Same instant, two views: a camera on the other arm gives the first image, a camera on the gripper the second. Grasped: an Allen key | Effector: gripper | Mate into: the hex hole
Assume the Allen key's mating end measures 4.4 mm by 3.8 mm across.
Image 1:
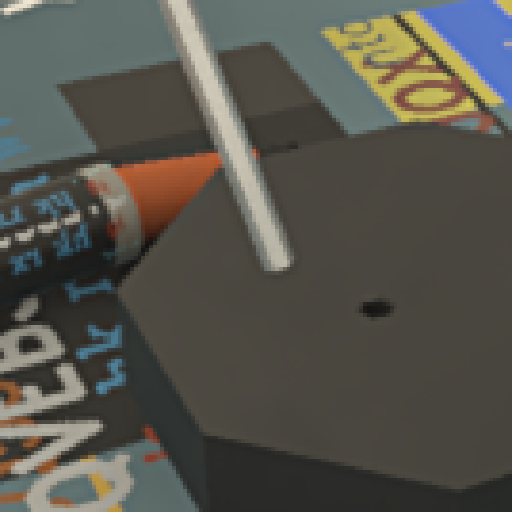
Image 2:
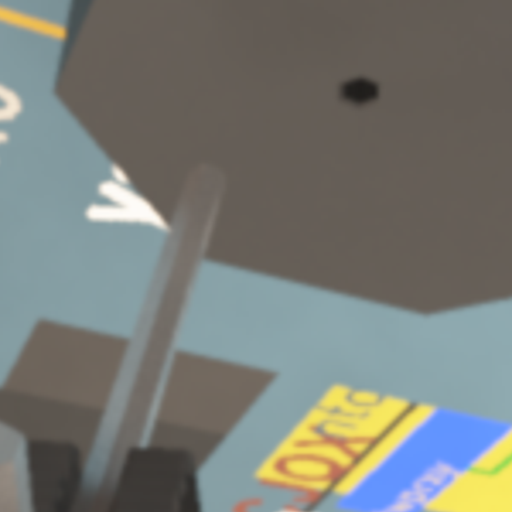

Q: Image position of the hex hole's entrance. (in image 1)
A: (376, 306)
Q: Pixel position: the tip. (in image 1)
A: (280, 265)
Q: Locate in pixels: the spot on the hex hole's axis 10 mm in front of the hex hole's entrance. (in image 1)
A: (375, 251)
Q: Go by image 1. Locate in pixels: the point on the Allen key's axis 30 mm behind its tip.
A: (203, 69)
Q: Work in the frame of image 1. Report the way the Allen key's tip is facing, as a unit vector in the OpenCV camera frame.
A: [0.28, 0.88, 0.37]
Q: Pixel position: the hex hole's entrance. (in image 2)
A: (360, 93)
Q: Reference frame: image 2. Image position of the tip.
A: (207, 178)
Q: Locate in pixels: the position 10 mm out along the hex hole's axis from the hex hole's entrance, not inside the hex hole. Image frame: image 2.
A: (359, 157)
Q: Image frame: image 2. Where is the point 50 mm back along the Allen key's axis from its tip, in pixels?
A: (108, 484)
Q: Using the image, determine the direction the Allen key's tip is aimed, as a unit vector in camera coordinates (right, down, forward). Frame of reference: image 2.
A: [-0.02, -0.52, 0.85]
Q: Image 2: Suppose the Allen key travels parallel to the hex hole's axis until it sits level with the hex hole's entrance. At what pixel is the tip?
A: (217, 75)
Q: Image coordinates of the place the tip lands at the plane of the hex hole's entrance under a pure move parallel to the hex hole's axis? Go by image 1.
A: (284, 353)
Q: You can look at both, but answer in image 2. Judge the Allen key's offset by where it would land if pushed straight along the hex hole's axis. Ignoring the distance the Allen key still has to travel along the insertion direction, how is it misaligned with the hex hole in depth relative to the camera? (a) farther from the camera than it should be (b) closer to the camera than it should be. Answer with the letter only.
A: b
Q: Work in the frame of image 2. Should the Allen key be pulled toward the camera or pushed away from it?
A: pushed
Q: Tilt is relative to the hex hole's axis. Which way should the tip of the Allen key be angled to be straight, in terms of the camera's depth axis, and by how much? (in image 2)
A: Toward the camera, 21.5°
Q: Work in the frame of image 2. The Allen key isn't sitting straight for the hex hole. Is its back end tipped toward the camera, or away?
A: Toward
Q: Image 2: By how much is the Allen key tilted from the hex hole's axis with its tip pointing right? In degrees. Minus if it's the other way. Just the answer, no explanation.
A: +4.8
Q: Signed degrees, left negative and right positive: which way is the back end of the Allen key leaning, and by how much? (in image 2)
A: -4.8°
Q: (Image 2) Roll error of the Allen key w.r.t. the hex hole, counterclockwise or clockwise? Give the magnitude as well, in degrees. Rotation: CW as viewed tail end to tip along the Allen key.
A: Unclear from this view: somewhere between 16.0° clockwise and 18.0° counterclockwise. I'd look again from closer, or from another side.
